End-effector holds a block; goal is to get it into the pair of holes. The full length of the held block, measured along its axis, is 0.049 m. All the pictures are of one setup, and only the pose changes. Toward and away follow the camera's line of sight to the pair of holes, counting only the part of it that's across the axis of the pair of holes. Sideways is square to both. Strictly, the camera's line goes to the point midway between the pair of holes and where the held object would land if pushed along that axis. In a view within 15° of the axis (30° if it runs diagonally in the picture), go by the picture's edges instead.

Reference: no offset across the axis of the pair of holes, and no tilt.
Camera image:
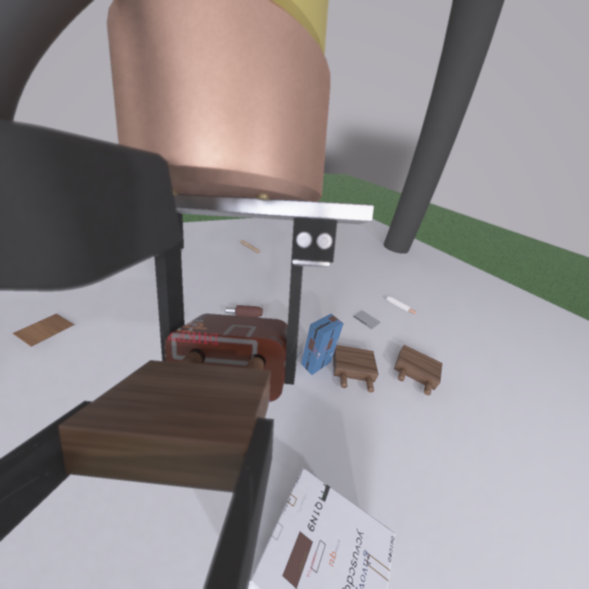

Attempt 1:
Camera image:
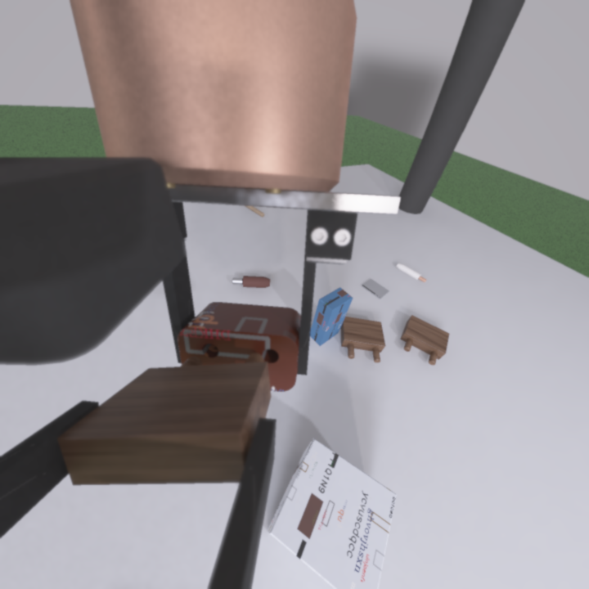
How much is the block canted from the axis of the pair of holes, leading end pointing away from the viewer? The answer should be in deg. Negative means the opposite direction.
+10

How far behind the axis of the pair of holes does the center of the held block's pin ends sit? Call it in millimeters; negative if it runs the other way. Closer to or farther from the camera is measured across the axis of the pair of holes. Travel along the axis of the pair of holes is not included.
+4.3

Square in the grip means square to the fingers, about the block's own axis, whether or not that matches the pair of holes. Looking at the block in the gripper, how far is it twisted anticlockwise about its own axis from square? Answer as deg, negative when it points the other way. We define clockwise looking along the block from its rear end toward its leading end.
+9
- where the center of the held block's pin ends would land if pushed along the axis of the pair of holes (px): (228, 356)
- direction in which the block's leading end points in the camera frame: [0.06, -0.20, 0.98]
